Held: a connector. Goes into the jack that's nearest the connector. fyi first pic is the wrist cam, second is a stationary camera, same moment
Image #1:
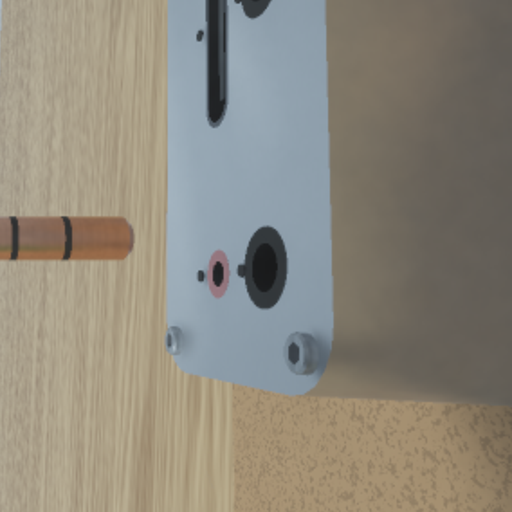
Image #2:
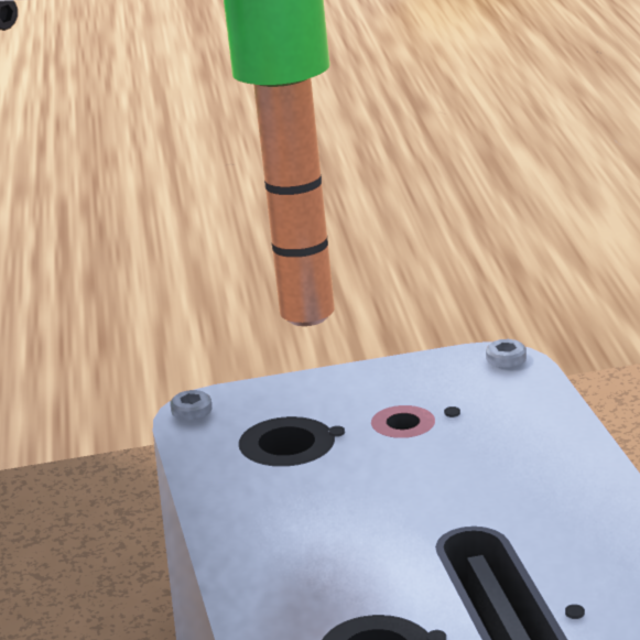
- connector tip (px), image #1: (128, 238)
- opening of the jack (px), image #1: (264, 267)
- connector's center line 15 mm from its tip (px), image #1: (25, 238)
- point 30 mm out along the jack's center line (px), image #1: (48, 258)
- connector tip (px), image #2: (308, 318)
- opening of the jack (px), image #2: (286, 441)
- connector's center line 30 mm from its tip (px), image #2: (281, 69)
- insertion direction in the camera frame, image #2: [0.08, 0.91, 0.40]
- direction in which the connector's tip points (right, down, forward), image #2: [0.11, 0.92, 0.37]
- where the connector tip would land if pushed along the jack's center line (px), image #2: (317, 452)
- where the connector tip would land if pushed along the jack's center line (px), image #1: (253, 243)
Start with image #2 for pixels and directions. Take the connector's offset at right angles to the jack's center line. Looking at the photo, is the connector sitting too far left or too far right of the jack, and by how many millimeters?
Too far right, 3.6 mm
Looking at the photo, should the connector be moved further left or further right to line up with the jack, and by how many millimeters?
Further left, 3.6 mm
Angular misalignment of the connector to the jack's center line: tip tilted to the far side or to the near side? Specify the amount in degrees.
near side, 2.3°
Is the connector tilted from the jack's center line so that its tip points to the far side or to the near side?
near side
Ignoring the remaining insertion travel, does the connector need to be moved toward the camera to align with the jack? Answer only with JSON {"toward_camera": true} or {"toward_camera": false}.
{"toward_camera": false}
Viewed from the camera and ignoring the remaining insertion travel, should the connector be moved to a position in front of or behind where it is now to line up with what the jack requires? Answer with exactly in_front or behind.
behind
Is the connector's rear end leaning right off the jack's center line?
no
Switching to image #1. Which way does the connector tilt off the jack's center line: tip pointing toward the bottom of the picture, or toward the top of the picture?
up
